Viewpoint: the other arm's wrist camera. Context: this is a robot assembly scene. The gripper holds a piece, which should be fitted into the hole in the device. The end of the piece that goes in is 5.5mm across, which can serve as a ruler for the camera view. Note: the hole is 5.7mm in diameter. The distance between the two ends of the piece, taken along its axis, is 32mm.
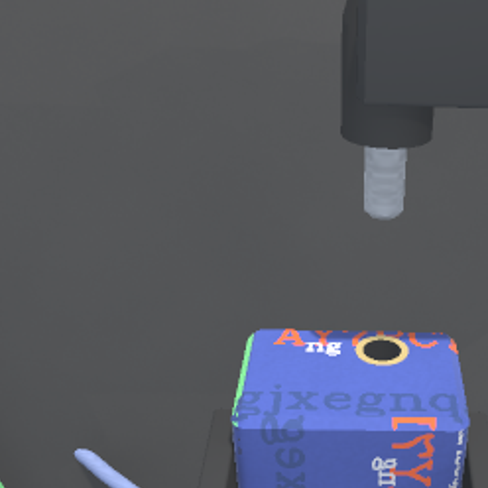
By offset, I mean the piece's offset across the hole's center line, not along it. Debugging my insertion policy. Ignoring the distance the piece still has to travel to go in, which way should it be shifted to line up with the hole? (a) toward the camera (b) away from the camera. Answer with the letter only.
a
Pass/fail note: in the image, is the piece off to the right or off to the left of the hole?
Off to the left
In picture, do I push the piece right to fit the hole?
Yes
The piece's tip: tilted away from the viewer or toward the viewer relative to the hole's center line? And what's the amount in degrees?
Toward, 2°
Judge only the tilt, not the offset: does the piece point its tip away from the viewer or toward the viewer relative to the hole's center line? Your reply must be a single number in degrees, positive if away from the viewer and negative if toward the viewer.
-2
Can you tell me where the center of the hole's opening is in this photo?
(381, 350)
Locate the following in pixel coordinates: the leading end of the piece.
(383, 214)
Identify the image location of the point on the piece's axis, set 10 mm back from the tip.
(386, 142)
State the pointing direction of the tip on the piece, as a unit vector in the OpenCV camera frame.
[-0.05, 0.82, 0.56]
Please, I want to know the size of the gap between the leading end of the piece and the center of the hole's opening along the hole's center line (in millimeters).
19.2 mm
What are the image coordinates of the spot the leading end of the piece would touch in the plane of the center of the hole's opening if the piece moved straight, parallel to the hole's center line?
(378, 330)
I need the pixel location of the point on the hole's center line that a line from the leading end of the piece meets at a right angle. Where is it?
(386, 230)
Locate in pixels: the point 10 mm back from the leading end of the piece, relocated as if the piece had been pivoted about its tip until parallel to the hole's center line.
(385, 143)
